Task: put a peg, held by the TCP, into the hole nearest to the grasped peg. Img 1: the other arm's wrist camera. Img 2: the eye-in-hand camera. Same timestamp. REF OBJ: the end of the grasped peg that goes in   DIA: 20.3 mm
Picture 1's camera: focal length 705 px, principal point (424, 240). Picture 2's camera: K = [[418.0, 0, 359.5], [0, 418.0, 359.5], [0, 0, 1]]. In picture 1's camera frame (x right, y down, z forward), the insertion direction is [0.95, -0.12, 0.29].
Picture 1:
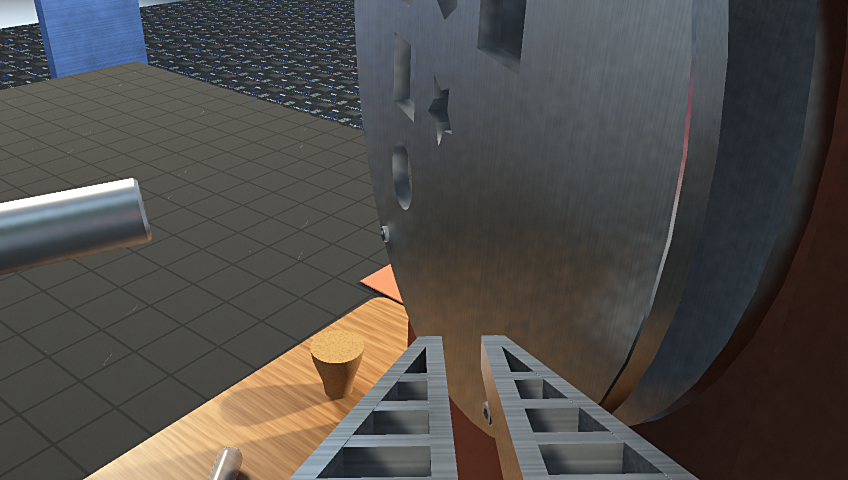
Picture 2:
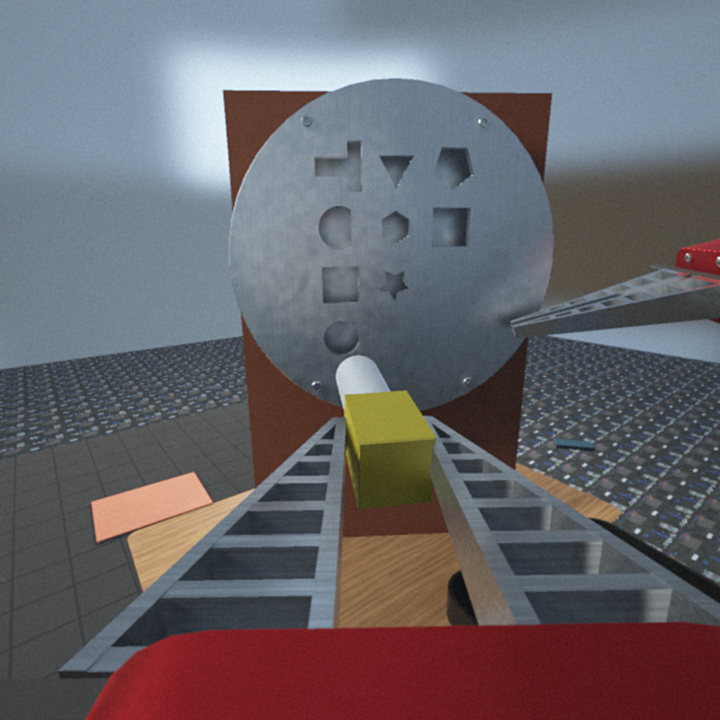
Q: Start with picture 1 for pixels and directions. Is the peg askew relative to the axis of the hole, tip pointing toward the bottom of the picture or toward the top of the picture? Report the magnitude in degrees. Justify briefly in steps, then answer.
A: Tip at (144, 209)
30 mm back along its center line: (38, 231)
If it were straight, that would be at (37, 220)
The difference has a component of 10.9 px toward the bottom of the picture
At about 3.4 px/mm, that's 10.9 / 3.4 = 3.2 mm
Its tail end leans asin(3.2 / 30) = 6° that way, so its tip points toward the top of the picture
Answer: Up, 6 deg
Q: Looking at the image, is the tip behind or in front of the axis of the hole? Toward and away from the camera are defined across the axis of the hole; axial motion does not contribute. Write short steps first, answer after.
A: Tip at (144, 209), hole at (401, 175)
Gap along the axis ≈ 84.8 mm
Pushed straight in, it lands at (407, 182)
Its miss has a component of 4.6 px toward the viewer
Scale that way ≈ 0.79 px/mm
Offset = 4.6 / 0.79 = 5.8 mm
Answer: In front
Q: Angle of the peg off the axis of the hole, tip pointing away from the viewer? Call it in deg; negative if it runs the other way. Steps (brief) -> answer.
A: If it were straight, the peg would be seen about 94° from end-on
It's seen about 91° from end-on
Its tail end leans 94 - 91 = 3° toward the viewer, so its tip points away from the viewer
Answer: 3
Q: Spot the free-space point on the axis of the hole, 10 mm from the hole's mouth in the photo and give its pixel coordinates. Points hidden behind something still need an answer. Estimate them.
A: (374, 178)
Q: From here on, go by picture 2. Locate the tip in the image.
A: (357, 375)
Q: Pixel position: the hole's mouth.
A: (341, 338)
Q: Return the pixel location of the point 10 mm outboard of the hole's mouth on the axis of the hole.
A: (341, 341)
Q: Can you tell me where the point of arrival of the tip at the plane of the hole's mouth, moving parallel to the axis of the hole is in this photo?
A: (351, 338)
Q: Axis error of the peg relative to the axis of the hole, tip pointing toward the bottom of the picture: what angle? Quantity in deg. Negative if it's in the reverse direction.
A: -4
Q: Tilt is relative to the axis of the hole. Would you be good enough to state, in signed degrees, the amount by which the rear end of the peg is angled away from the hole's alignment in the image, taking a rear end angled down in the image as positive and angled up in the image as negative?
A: +4°
